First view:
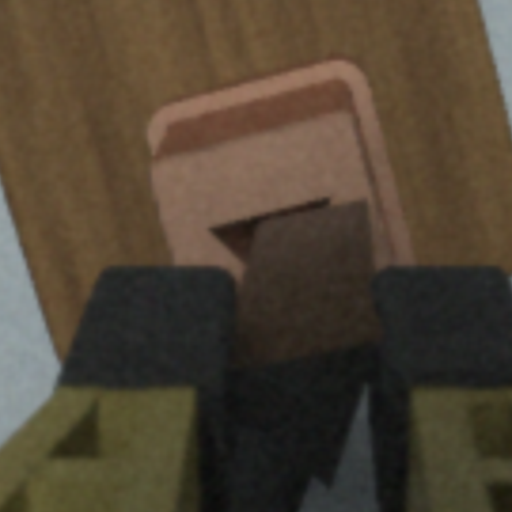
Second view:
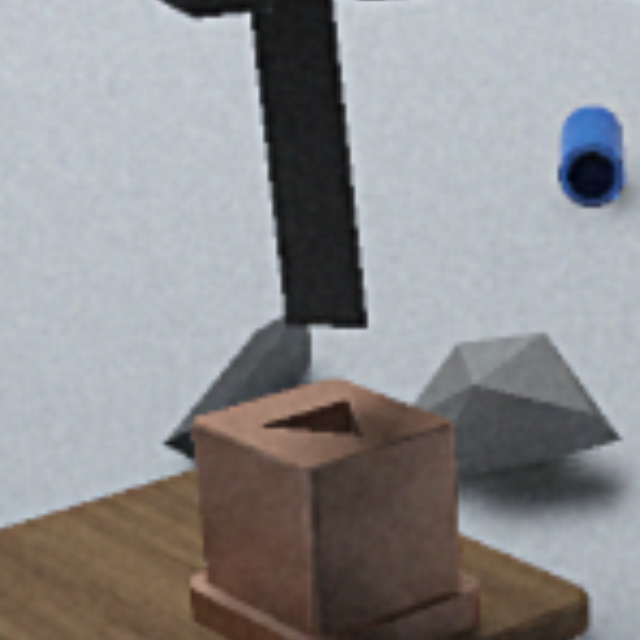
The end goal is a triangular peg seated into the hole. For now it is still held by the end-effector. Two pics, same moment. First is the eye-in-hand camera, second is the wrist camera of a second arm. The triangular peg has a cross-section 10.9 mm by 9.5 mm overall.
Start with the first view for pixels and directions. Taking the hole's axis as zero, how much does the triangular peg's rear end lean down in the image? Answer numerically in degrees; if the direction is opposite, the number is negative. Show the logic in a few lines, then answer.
Leading end at x=320, y=241
50 mm back along its center line: x=309, y=385
If it were straight, that would be at x=323, y=436
The difference has a component of 50.3 px up in the image
At about 13.79 px/mm, that's 50.3 / 13.79 = 3.6 mm
Its rear end leans asin(3.6 / 50) = 4° that way, so its leading end points down in the image
Answer: -4

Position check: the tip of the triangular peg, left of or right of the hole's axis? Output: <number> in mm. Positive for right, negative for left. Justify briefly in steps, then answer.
Leading end at x=320, y=241, hole at x=278, y=247
Gap along the axis ≈ 10.7 mm
Pushed straight in, it lands at x=319, y=213
Its miss has a component of 41.1 px right
Scale that way ≈ 9.67 px/mm
Offset = 41.1 / 9.67 = 4.3 mm
Answer: +4.3

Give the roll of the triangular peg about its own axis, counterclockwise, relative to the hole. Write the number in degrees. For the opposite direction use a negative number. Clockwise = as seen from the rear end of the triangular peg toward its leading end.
-3

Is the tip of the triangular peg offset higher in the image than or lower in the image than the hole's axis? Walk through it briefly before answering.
Leading end at x=320, y=241, hole at x=278, y=247
Gap along the axis ≈ 10.7 mm
Pushed straight in, it lands at x=319, y=213
Its miss has a component of 33.6 px up in the image
Scale that way ≈ 9.33 px/mm
Offset = 33.6 / 9.33 = 3.6 mm
Answer: higher

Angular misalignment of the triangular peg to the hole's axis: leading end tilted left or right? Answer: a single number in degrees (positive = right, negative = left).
+1

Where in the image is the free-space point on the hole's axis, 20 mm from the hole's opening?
x=274, y=305

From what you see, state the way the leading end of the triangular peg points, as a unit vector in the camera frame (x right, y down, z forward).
[0.02, -0.09, 1.00]

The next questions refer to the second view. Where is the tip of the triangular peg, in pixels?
x=338, y=320

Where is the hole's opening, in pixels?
x=321, y=420

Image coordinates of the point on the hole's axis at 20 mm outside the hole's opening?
x=310, y=257

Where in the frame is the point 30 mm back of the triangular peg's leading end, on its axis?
x=311, y=68

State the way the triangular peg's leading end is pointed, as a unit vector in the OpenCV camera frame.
[0.08, 0.96, 0.28]

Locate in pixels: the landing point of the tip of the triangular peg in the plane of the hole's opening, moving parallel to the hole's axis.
x=344, y=405

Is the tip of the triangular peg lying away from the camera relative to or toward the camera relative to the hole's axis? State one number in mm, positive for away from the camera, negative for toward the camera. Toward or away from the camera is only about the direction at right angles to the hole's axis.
+4.8

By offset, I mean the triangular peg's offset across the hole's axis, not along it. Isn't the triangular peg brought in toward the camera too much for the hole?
No

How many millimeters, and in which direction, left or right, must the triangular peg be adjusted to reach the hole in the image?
2.8 mm, left

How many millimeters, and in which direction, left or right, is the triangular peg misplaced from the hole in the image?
2.8 mm, right
